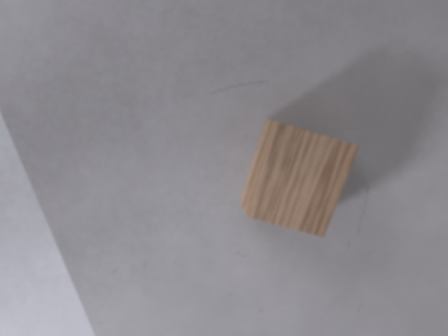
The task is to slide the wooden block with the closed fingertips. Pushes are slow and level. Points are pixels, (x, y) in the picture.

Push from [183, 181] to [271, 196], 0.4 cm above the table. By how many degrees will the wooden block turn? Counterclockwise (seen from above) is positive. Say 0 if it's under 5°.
31
